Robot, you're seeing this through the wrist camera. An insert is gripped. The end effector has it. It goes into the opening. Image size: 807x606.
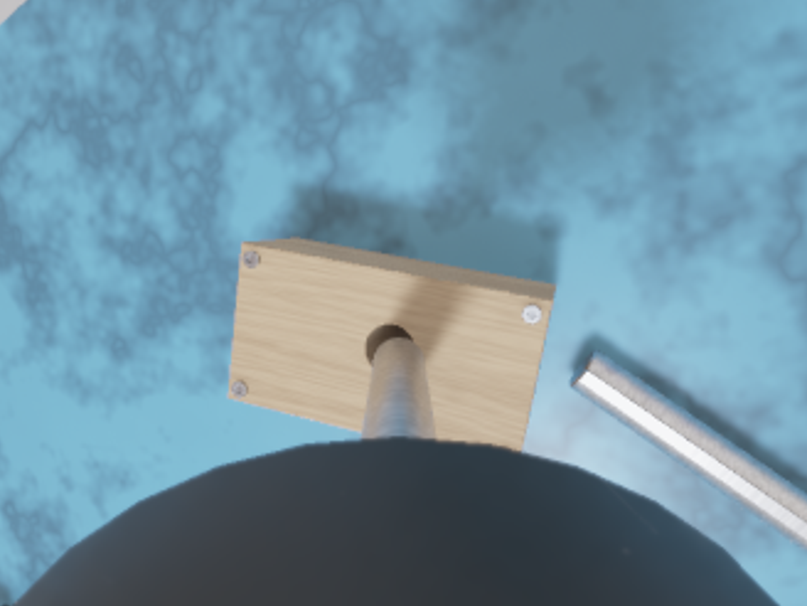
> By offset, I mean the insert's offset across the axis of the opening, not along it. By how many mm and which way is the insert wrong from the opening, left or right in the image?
4.4 mm right

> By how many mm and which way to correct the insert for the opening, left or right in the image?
4.4 mm left

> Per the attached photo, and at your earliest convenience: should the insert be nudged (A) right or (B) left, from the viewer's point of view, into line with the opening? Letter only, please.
B

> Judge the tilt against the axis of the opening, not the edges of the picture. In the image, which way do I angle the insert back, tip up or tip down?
Tip down

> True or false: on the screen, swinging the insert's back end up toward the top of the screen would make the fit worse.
False

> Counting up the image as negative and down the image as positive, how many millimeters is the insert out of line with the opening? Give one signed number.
+3.2 mm

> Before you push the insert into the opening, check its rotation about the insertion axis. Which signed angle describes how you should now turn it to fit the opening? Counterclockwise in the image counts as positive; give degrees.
-8°

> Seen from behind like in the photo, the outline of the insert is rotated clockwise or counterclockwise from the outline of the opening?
counterclockwise

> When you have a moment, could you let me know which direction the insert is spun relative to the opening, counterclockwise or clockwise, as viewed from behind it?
Counterclockwise

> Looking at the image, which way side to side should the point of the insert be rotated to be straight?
Right

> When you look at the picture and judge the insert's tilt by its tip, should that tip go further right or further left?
The tip should go further right.
